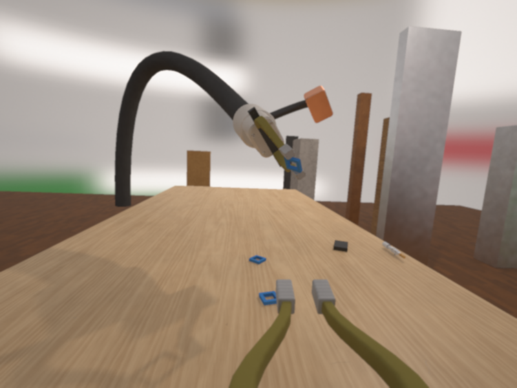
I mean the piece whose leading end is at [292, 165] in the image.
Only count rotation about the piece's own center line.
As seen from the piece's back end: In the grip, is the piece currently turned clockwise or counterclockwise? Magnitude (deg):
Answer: 16° counterclockwise
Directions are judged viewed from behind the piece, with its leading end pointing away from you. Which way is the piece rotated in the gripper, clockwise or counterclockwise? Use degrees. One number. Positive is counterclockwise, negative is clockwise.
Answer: 16
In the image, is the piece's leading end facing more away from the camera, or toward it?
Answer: Toward
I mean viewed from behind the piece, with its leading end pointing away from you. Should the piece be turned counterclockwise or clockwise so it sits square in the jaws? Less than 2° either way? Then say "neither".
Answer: Clockwise
